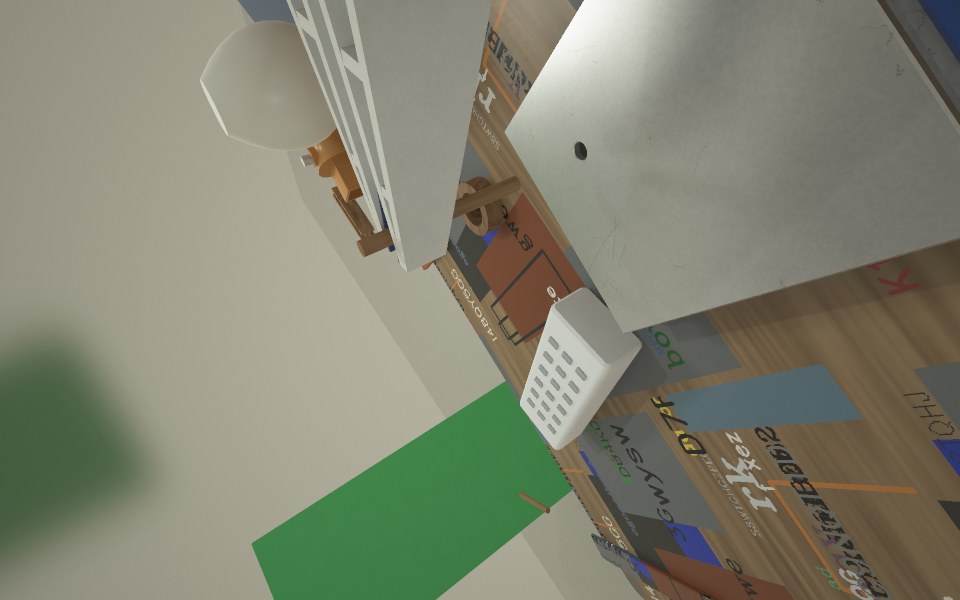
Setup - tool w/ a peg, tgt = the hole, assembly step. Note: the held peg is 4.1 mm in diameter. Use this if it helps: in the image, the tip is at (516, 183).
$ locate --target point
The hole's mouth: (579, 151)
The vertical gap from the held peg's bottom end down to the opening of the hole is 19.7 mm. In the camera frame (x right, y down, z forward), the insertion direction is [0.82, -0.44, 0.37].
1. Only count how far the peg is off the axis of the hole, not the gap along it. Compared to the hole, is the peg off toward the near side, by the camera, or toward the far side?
Toward the far side, 5.0 mm.

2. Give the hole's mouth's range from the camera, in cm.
13.7 cm

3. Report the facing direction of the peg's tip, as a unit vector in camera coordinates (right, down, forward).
[0.82, -0.43, 0.38]

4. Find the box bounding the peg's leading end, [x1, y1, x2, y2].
[511, 176, 520, 190]

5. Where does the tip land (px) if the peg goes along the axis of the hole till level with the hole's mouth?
(570, 159)

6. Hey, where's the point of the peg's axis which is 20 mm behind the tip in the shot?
(453, 209)

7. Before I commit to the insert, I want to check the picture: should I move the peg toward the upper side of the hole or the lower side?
Move it toward the upper side in the picture.

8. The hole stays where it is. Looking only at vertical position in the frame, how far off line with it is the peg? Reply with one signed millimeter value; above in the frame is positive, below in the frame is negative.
-0.9 mm

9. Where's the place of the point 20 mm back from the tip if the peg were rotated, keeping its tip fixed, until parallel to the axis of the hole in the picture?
(454, 210)
